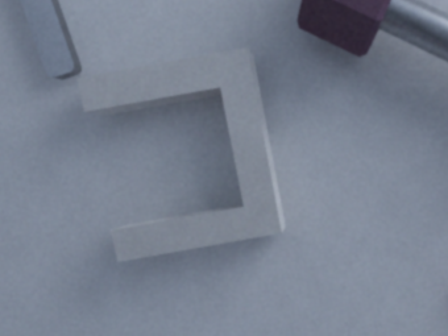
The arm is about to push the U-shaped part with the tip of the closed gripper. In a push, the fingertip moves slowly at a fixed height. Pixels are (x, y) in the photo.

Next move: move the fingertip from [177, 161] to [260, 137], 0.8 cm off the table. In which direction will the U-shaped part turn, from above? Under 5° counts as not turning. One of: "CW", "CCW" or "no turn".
no turn
